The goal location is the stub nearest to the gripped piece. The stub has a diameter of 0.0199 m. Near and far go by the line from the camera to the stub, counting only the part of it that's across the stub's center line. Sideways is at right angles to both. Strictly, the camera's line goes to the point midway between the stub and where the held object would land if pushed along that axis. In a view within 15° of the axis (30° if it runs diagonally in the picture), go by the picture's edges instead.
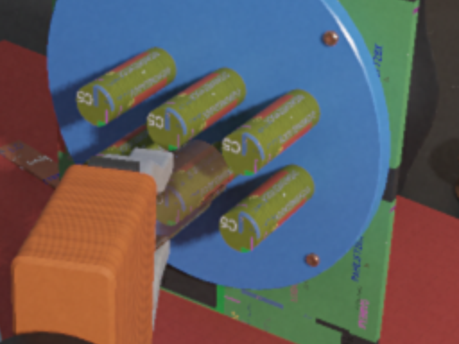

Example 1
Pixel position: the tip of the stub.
(241, 154)
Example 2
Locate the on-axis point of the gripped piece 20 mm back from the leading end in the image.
(175, 189)
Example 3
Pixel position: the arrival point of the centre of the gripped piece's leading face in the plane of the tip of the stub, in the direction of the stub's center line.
(242, 139)
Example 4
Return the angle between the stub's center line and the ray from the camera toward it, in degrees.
41
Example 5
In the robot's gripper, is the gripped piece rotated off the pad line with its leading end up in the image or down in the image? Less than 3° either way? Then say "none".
up
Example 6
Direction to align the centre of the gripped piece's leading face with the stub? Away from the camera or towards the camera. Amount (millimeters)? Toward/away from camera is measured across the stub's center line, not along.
5 mm away
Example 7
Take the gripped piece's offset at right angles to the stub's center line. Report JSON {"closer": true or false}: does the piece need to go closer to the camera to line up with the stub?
{"closer": false}
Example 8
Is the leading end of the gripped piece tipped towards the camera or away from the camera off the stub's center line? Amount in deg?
3° towards
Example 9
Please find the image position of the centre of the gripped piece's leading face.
(204, 167)
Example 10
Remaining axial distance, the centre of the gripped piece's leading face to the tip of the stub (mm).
29 mm
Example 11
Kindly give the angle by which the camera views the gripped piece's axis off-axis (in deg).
45
